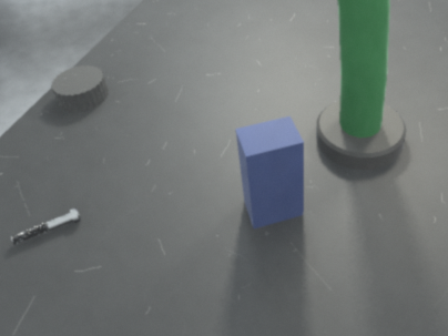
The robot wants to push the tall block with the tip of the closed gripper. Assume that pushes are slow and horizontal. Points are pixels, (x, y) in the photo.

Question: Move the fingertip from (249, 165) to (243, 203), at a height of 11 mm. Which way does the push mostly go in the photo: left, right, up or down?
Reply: down

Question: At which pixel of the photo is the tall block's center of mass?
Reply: (271, 174)

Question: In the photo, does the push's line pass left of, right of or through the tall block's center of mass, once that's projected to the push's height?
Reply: Left of it

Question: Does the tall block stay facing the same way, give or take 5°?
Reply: No
